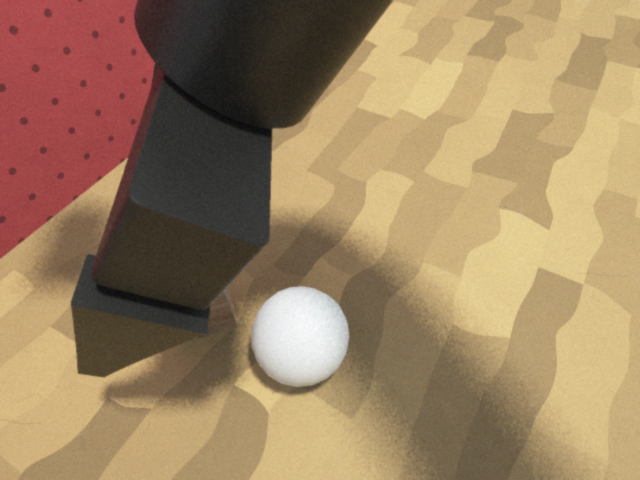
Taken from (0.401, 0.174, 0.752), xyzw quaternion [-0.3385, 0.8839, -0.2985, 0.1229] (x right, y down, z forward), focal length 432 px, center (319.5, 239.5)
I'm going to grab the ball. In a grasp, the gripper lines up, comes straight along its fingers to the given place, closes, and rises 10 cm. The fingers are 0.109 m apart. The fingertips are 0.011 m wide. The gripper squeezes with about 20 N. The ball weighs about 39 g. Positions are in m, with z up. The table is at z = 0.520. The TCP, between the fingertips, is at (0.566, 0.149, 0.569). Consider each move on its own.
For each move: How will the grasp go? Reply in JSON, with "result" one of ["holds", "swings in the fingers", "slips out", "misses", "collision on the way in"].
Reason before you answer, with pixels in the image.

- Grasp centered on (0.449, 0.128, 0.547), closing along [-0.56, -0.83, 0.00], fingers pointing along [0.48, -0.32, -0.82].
Open fingertips: (198, 422) and (424, 364)
Their height above the table: 0.027 m
Way in: clear.
Between the pads: nothing. They close 0.004 m short of it.
Answer: {"result": "misses"}

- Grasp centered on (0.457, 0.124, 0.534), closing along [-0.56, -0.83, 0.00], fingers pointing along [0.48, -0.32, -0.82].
Open fingertips: (201, 412) and (411, 359)
Their height above the table: 0.014 m
Way in: clear.
The fingers overlap it by 0.012 m from their tips.
They meet a corner or a slope.
That's too steep for friction to hold.
Answer: {"result": "slips out"}
